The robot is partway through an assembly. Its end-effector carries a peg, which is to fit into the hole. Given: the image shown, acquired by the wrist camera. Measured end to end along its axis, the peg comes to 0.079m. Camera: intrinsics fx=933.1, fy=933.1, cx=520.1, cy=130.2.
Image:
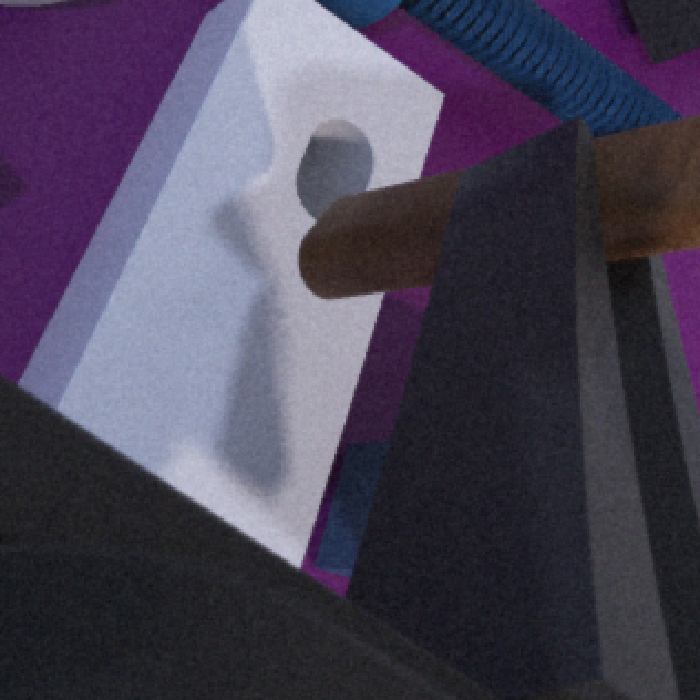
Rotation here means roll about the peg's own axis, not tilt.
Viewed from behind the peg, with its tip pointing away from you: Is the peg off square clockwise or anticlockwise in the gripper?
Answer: Clockwise
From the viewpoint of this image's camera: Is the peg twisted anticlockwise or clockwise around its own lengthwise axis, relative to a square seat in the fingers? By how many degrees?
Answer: Clockwise, 13 degrees
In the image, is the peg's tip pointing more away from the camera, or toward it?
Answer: Away
